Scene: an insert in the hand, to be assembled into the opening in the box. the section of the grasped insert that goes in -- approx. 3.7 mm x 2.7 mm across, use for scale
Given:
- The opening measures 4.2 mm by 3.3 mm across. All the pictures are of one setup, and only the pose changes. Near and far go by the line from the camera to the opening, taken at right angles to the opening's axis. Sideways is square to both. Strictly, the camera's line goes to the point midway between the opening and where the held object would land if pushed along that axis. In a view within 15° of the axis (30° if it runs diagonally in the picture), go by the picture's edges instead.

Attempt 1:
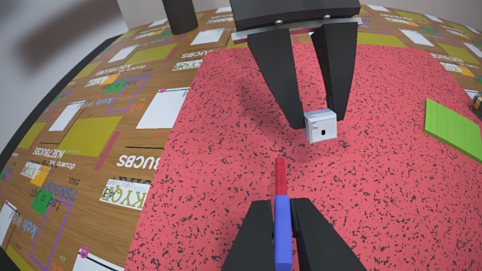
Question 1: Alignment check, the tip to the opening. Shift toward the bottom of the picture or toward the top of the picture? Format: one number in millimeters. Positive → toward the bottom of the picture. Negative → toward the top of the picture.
-17.4
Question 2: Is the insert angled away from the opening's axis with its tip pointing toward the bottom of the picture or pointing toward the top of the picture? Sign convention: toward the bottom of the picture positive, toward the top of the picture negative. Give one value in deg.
-6

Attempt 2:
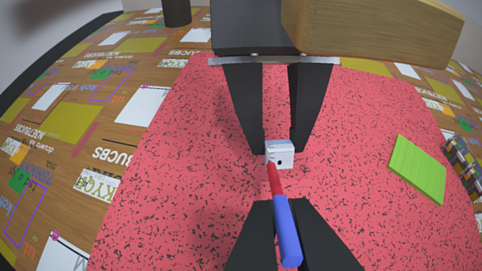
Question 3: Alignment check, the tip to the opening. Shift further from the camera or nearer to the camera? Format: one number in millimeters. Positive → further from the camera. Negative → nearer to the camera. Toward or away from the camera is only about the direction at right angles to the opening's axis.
7.4
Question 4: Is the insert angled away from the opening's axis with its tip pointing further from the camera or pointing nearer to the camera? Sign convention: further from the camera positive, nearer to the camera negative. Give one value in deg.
3

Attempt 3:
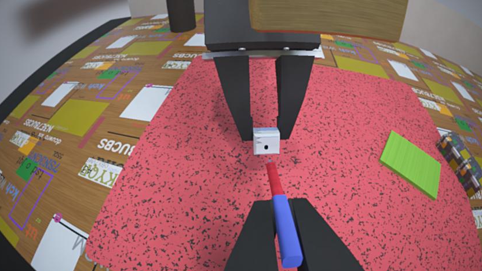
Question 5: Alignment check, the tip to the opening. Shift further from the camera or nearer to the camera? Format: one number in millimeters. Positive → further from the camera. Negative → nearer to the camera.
0.0
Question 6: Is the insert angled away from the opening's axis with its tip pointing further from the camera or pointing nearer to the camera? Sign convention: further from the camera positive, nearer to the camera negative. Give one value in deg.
0

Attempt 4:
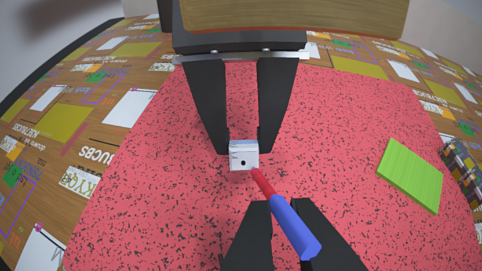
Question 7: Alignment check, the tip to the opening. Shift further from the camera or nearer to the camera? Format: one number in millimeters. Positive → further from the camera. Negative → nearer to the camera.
-2.8
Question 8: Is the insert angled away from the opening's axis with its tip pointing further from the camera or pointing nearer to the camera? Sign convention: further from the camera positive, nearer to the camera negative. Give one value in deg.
5

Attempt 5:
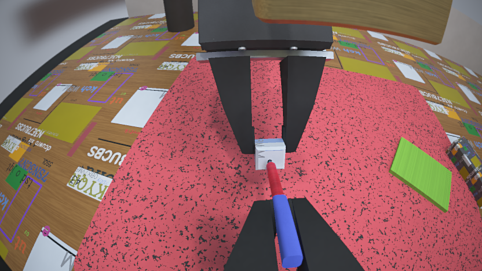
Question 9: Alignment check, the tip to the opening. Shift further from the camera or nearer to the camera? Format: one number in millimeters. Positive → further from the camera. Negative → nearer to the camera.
-0.1
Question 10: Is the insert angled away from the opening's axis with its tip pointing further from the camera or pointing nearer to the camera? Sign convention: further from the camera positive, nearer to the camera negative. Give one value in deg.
0

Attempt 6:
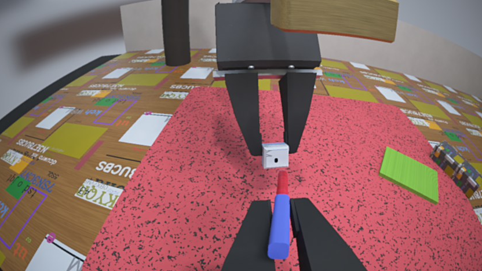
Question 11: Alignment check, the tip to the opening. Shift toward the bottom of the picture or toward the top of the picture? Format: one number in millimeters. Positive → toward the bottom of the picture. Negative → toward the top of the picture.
-0.8
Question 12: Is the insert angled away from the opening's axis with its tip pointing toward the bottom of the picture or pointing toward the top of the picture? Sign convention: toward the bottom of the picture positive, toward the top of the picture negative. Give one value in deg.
-1

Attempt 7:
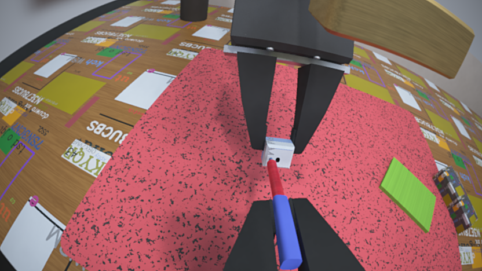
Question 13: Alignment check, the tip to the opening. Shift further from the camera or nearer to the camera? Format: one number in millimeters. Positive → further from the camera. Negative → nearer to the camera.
5.7
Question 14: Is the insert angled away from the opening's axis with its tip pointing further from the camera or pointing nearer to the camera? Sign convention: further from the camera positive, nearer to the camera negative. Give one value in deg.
-2

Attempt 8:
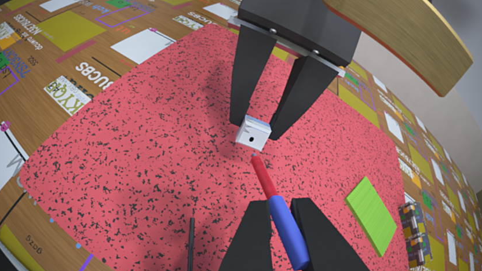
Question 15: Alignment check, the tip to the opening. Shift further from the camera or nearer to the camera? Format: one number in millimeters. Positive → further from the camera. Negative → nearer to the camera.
-4.8
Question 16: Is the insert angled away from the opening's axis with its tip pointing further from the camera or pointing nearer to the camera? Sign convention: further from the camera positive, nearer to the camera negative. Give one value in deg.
-7
